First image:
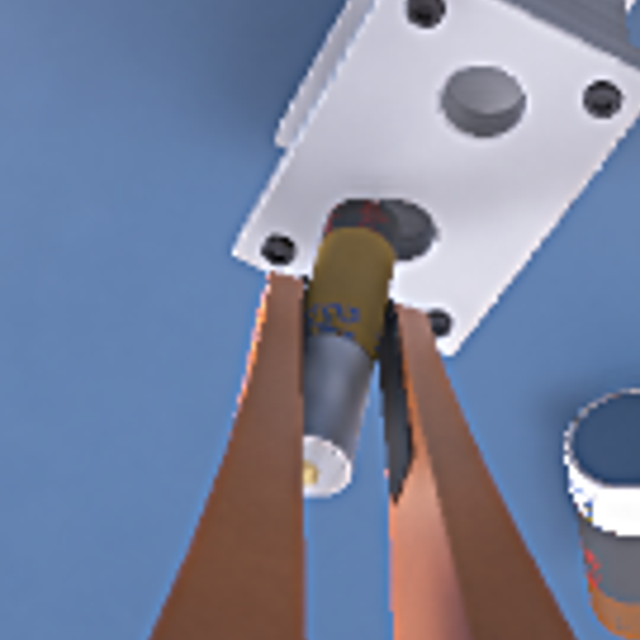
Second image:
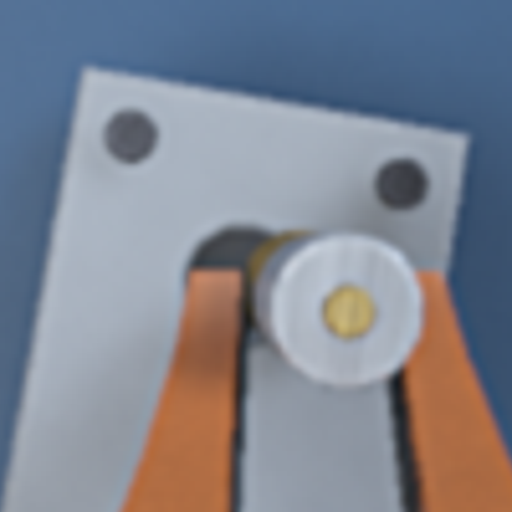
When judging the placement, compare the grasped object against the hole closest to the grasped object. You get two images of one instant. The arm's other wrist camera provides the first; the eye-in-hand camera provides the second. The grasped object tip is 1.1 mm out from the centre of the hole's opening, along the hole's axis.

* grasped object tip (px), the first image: (364, 227)
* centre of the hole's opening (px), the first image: (396, 232)
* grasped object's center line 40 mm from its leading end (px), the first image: (310, 442)
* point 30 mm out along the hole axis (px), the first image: (363, 386)
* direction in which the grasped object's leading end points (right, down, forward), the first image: [0.19, -0.54, 0.82]
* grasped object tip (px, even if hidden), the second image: (293, 287)
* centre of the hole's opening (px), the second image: (243, 286)
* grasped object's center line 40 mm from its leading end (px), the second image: (341, 308)
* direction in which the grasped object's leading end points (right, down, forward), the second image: [-0.06, 0.11, 0.99]
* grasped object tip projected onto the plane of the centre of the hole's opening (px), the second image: (292, 287)
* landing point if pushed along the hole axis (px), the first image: (365, 222)

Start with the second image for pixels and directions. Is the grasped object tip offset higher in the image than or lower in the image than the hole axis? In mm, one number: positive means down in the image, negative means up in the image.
0

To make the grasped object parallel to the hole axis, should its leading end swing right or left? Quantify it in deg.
0 degrees

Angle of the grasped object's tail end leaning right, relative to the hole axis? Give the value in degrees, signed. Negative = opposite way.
0

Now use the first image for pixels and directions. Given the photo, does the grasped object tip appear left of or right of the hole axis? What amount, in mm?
left, 5 mm

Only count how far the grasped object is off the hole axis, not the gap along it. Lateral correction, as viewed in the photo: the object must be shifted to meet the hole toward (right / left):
Right
